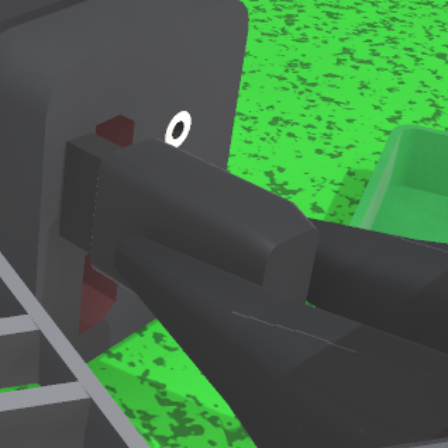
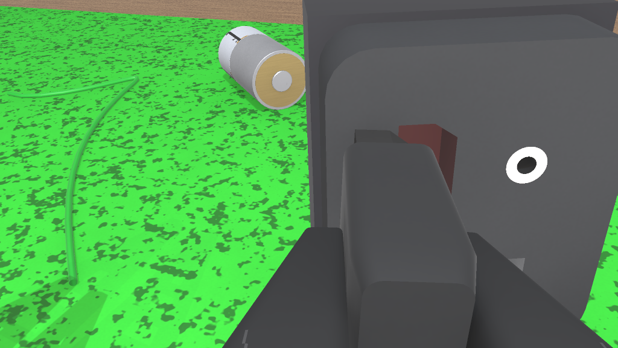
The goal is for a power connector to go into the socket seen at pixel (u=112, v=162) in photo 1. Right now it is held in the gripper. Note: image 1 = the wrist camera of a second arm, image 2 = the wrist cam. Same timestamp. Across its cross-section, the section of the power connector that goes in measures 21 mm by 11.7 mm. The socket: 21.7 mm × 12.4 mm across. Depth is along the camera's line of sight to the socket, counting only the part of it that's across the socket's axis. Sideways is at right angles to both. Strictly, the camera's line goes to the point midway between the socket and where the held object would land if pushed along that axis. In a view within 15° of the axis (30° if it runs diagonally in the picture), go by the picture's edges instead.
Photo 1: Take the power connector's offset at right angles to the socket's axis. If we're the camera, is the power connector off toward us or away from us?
toward us
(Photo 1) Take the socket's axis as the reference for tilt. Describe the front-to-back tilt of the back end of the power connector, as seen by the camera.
Leaning toward the camera
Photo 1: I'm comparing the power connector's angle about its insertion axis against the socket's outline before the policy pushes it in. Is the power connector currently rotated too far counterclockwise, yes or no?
No.
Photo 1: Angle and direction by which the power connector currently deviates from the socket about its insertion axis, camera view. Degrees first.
3° clockwise
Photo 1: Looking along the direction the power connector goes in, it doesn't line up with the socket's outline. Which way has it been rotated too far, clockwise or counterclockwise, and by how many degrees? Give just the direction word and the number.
clockwise 3
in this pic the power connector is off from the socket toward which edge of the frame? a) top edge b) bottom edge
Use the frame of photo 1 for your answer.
b
